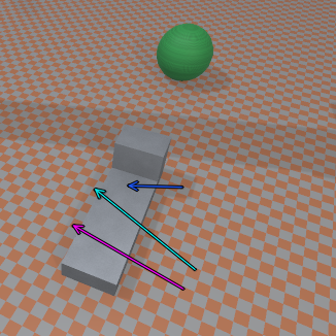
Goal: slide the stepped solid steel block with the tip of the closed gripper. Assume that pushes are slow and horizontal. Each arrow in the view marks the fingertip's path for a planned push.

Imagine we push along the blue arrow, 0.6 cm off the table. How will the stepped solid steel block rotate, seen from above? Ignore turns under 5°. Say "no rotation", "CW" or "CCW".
CCW
